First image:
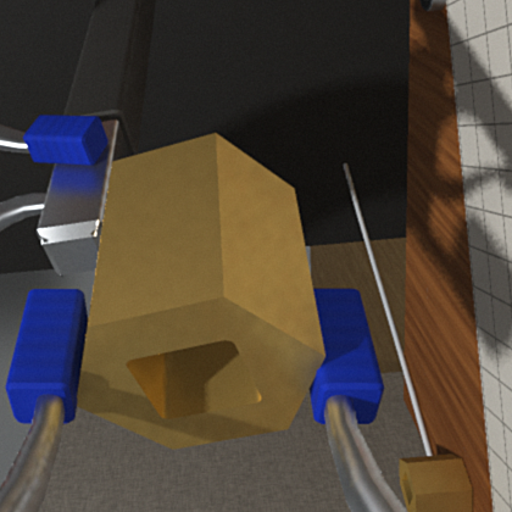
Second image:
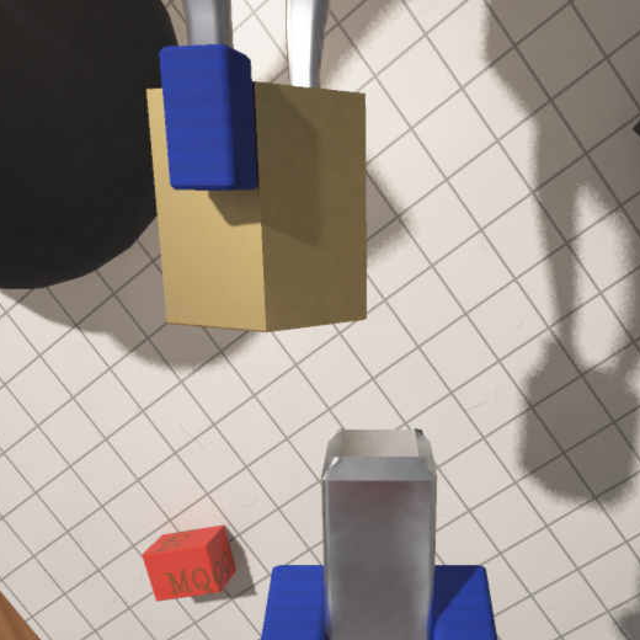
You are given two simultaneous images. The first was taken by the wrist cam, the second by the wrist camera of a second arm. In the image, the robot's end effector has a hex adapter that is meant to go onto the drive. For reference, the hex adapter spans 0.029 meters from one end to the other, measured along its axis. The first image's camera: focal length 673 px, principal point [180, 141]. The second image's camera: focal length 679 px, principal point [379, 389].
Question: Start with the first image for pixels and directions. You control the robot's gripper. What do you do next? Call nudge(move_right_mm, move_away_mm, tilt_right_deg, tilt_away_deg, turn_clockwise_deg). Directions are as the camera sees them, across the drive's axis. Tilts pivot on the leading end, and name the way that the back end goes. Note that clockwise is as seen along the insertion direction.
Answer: nudge(-18.7, 24.1, -1, 0, 7)
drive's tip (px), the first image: [76, 256]
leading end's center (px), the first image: [194, 212]
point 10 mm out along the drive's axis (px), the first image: [68, 298]
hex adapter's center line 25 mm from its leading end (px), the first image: [195, 351]
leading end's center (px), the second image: [270, 312]
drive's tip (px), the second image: [379, 442]
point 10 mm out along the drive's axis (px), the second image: [379, 358]
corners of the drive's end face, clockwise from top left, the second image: [336, 427], [421, 427], [427, 459], [330, 459]
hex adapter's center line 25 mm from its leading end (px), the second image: [262, 133]
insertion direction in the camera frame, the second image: [0.00, 0.96, 0.28]
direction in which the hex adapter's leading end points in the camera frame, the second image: [0.00, 0.96, 0.27]
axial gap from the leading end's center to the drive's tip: 10.5 mm
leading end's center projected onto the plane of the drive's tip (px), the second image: [273, 381]
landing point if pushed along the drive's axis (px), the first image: [194, 168]

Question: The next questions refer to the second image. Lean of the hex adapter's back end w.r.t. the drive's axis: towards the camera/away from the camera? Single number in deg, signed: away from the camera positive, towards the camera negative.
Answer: 0.7

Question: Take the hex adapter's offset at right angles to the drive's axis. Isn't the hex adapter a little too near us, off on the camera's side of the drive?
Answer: No

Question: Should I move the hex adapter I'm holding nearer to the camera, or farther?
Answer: I should move it nearer.
